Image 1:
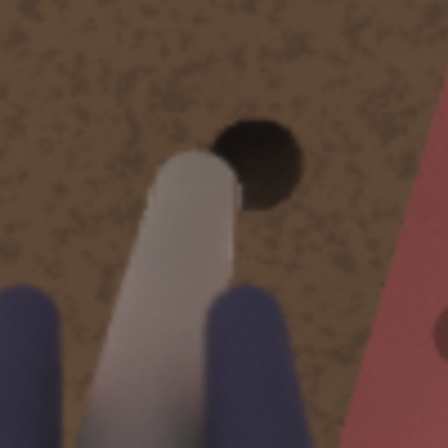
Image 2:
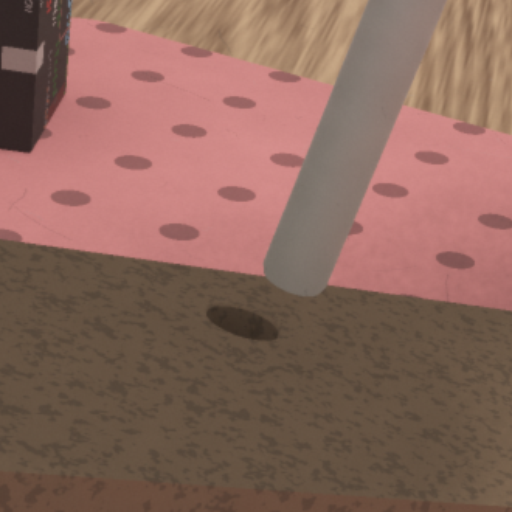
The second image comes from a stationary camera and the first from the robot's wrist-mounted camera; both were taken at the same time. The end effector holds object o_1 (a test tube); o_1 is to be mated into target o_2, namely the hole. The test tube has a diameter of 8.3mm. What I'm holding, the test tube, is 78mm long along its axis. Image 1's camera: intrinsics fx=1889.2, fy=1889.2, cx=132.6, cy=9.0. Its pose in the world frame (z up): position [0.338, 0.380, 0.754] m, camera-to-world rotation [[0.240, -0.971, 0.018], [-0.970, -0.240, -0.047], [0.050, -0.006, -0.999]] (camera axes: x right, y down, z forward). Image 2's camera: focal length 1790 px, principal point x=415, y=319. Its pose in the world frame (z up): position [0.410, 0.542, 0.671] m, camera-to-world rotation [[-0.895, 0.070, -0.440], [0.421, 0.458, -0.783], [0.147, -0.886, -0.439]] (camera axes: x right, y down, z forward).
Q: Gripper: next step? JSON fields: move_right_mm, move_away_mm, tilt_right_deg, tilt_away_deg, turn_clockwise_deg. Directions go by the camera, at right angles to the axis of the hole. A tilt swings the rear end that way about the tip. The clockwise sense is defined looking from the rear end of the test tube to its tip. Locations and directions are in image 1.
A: {"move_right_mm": 6.0, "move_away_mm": 1.2, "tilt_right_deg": 5, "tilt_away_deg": 1, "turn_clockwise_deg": 0}
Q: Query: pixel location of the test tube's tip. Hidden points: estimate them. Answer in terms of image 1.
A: x=196, y=190
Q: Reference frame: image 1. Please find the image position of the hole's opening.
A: x=255, y=165
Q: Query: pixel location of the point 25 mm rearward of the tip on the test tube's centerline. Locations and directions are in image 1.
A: x=178, y=275
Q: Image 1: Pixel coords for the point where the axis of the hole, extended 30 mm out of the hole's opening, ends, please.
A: x=278, y=263
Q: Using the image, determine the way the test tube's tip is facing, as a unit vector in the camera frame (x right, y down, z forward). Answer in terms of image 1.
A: [0.09, -0.18, 0.98]
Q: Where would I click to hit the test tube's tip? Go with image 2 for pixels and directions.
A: x=292, y=280
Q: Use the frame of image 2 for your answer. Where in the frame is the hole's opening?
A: x=243, y=321
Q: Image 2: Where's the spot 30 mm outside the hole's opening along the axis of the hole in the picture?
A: x=316, y=102
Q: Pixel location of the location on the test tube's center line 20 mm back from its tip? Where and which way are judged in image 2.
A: x=351, y=137
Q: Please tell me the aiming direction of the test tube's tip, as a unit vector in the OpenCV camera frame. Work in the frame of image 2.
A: [-0.38, 0.83, 0.40]
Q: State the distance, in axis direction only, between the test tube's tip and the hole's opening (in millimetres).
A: 9.0
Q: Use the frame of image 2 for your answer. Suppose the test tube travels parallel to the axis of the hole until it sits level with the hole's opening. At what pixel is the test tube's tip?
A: x=270, y=344
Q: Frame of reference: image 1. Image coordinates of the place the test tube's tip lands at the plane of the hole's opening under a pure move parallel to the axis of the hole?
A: x=193, y=164
